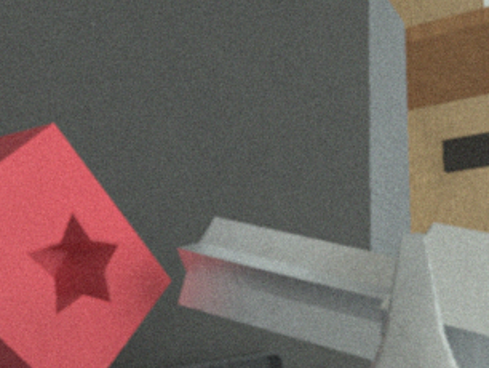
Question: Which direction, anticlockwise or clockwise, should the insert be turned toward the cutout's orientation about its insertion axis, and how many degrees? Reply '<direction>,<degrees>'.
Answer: anticlockwise,7
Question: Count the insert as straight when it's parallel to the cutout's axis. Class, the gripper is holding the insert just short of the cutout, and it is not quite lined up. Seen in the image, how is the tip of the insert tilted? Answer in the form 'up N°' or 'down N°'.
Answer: up 18°
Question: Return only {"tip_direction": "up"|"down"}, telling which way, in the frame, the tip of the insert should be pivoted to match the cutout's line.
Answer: {"tip_direction": "down"}
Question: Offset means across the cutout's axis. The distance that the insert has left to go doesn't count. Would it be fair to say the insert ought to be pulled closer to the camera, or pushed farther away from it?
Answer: pulled
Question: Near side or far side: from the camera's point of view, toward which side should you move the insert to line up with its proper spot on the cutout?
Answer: Near side
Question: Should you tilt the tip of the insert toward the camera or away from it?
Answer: away
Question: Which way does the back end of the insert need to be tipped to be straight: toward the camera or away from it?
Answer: The back end needs to be tipped toward the camera.
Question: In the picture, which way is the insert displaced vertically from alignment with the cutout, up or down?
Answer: Down
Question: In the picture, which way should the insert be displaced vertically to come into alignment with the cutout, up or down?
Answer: Up
